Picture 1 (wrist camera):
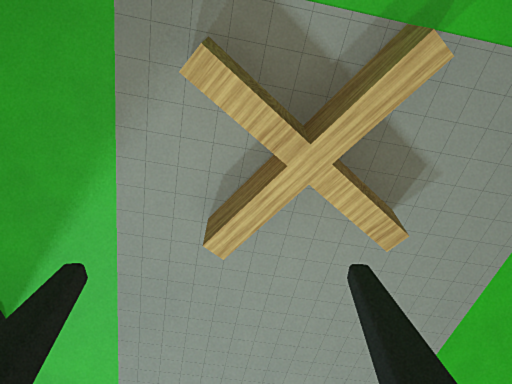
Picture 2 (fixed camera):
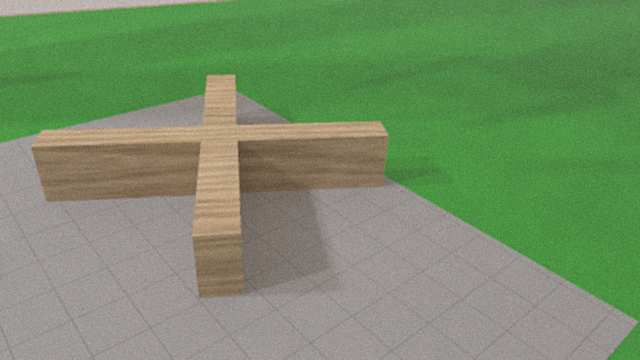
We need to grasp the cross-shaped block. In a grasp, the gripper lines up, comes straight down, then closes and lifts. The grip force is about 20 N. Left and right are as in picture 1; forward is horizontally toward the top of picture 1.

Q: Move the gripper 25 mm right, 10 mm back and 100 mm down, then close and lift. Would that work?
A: Yes

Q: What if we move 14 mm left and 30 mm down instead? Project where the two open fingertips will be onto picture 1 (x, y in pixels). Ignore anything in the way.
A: (81, 216) and (291, 217)

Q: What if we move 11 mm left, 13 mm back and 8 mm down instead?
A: (74, 285) and (306, 285)
